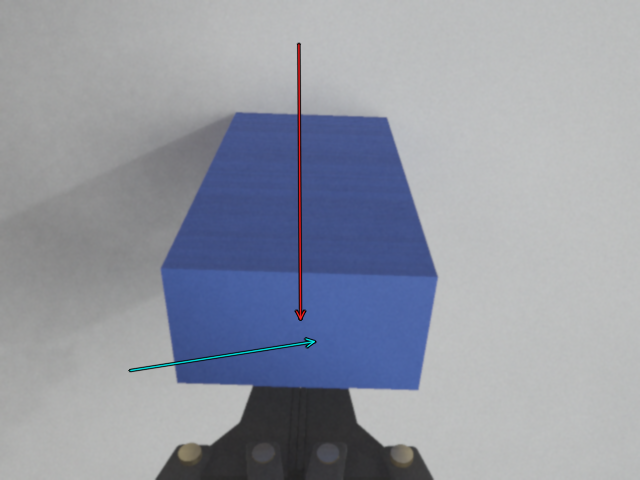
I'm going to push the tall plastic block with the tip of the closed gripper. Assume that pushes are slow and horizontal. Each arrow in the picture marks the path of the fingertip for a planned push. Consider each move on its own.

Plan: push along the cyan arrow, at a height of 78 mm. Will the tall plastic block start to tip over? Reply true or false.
true

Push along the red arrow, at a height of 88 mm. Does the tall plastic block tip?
Yes
